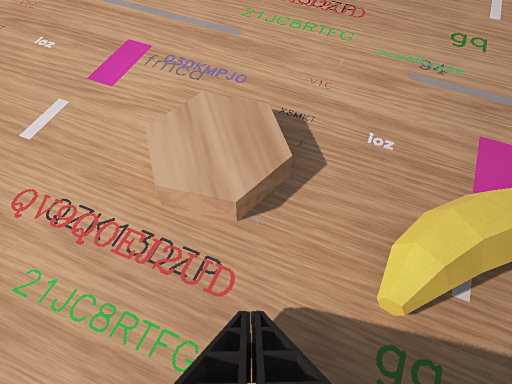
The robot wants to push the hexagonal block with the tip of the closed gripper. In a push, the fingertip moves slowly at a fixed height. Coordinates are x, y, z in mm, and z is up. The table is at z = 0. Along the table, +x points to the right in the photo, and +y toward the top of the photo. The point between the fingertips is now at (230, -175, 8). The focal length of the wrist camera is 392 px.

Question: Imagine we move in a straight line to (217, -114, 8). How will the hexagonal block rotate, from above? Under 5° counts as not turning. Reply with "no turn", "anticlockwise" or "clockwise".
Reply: no turn

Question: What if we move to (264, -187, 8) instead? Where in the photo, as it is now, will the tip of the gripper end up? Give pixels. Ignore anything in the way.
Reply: (356, 368)
